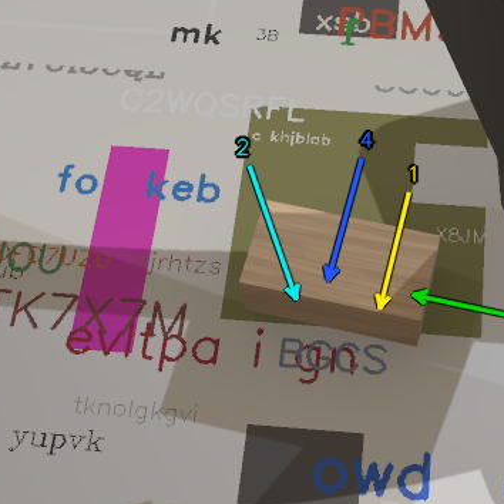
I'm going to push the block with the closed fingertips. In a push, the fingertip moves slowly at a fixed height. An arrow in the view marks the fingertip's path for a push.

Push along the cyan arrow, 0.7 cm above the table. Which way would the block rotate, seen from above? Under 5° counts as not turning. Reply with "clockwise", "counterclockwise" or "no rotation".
counterclockwise
